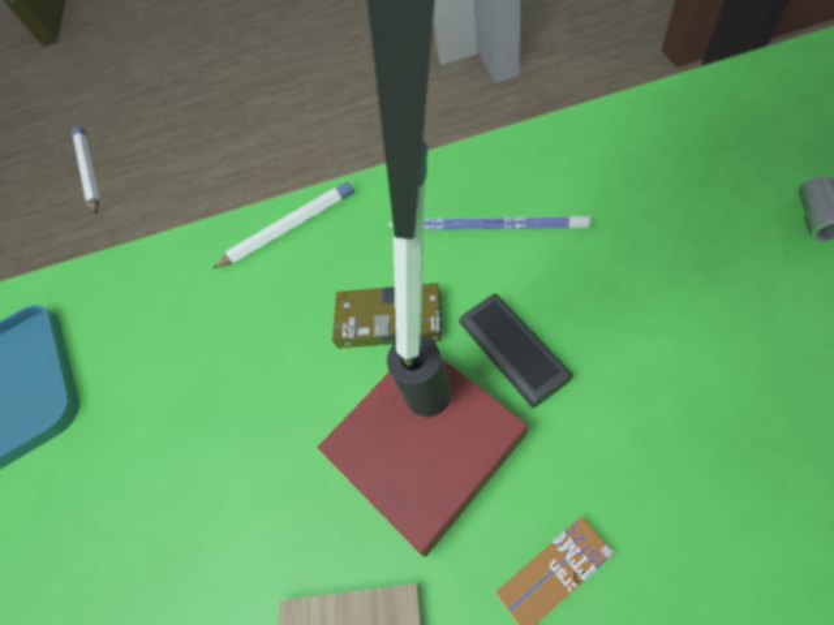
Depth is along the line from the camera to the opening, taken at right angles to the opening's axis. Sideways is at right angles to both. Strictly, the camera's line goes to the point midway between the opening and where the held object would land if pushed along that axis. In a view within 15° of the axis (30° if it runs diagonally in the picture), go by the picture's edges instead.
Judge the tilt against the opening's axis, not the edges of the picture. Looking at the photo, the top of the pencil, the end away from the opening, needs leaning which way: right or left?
left
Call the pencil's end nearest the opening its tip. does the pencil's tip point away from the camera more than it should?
no
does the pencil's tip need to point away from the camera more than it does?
yes
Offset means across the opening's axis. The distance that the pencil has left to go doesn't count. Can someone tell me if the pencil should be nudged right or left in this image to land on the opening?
It should be nudged right.
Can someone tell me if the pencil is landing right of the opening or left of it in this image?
It's landing left of it.
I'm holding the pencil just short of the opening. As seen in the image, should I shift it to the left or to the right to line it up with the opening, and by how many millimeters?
To the right, 3.3 mm
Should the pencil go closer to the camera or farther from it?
Farther
